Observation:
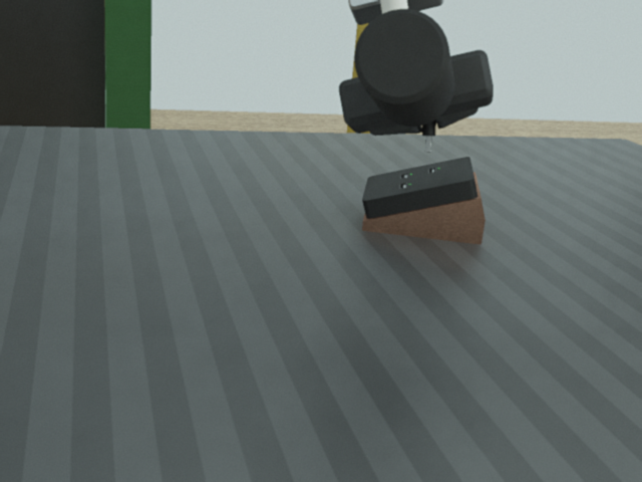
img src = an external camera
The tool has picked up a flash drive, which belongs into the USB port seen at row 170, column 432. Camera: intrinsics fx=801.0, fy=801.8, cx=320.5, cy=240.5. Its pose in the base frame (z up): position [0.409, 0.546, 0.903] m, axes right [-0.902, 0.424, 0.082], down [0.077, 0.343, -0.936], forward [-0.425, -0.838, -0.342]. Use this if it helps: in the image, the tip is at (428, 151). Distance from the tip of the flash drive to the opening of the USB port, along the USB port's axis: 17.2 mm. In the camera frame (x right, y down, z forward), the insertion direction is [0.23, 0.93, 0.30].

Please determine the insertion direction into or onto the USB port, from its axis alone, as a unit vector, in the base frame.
[-0.27, 0.17, -0.95]

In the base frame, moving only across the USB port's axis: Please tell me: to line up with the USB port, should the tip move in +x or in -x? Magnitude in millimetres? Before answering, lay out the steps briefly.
Move right ≈ 0.2 mm, along [-0.82, 0.47, 0.31]
Move away from the camera ≈ 9.5 mm, along [-0.50, -0.87, -0.01]
x: 0.2 × -0.82 + 9.5 × -0.5 = -4.9 mm
So: 4.9 mm -x

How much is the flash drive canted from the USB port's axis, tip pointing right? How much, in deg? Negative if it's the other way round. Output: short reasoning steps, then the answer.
Tip at (428, 151)
20 mm back along its center line: (429, 125)
If it were straight, that would be at (422, 126)
The difference has a component of 6.5 px right
At about 1.34 px/mm, that's 6.5 / 1.34 = 4.9 mm
Its rear end leans asin(4.9 / 20) = 14° that way, so its tip points left
So: -14

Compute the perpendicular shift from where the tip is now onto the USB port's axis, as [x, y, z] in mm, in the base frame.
[-4.9, -8.2, -0.1]

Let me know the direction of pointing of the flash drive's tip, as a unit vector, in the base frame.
[0.05, 0.22, -0.97]

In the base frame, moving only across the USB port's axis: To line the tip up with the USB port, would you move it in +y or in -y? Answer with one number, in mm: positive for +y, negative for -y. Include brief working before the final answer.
Move right ≈ 0.2 mm, along [-0.82, 0.47, 0.31]
Move away from the camera ≈ 9.5 mm, along [-0.50, -0.87, -0.01]
y: 0.2 × 0.47 + 9.5 × -0.87 = -8.2 mm
So: -8.2

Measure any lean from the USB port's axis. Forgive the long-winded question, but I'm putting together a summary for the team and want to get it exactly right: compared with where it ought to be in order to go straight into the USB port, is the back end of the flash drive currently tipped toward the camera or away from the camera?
Away

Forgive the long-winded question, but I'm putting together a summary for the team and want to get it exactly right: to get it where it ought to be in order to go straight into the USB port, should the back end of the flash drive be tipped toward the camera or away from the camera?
Toward

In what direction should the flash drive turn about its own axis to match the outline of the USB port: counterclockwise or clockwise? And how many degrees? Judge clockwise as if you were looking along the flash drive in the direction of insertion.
Hard to tell from this view: somewhere between 25° clockwise and 5° counterclockwise. A closer look or another angle would help.

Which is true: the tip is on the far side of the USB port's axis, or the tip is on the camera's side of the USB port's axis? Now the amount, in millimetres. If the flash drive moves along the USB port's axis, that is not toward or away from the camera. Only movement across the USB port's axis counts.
Can't tell exactly from this view: somewhere between 12.0 mm to the camera's side and 2.0 mm to the far side. A closer look or another angle would help.

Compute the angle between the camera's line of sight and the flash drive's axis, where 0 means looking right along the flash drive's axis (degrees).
89

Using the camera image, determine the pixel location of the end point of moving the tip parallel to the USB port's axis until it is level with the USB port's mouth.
(432, 173)
